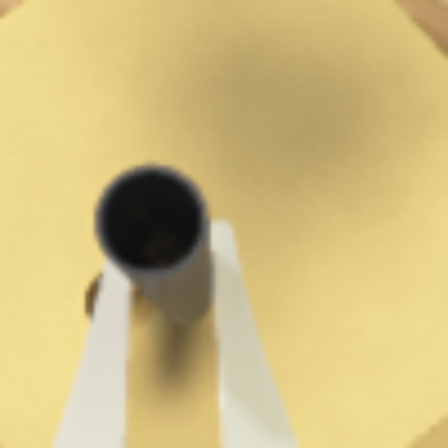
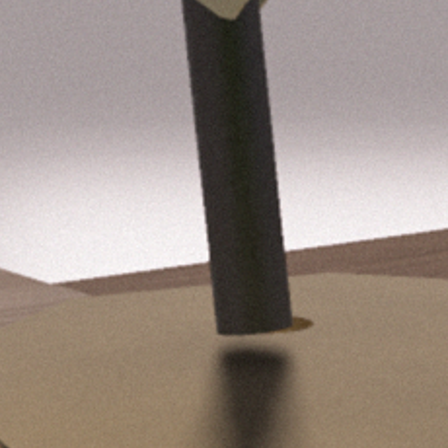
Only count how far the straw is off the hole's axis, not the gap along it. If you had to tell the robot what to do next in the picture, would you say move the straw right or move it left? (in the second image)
I'd say move it right.

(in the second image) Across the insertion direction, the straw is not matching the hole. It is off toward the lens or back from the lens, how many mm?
Toward the lens, 11.7 mm.

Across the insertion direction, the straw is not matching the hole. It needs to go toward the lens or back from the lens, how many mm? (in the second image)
Back from the lens, 11.7 mm.

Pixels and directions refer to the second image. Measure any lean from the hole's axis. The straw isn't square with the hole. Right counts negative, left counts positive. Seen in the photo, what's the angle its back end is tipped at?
5°

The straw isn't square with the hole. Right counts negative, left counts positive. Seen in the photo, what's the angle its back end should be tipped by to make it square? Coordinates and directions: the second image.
-5°

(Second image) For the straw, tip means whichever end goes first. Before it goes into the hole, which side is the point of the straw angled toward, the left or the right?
It's angled toward the right.

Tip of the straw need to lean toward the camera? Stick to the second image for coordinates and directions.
No

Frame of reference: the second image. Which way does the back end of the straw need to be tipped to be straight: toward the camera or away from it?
The back end needs to be tipped toward the camera.
